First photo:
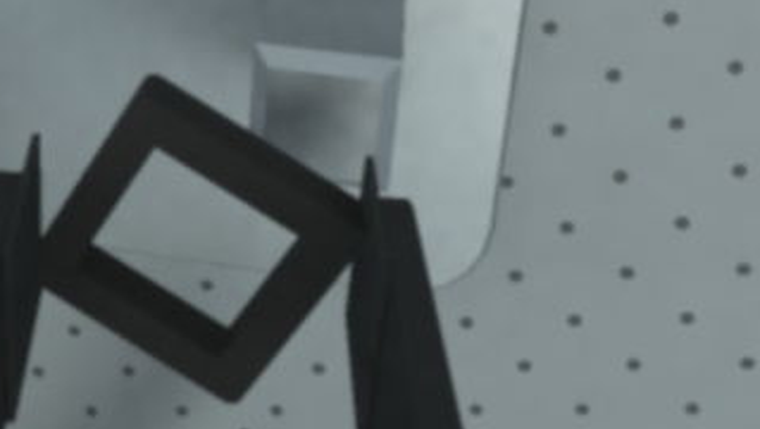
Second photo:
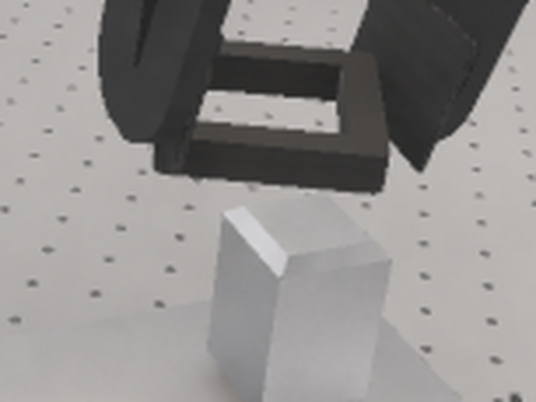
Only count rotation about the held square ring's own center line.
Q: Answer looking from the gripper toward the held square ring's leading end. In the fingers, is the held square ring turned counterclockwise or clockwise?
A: clockwise
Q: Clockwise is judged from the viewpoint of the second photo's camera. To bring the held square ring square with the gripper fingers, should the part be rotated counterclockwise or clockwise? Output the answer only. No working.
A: counterclockwise
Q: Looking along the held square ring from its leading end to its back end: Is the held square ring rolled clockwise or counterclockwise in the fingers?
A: counterclockwise
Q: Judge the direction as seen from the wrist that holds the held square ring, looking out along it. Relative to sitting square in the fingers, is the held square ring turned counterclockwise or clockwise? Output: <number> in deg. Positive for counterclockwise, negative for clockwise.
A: -27
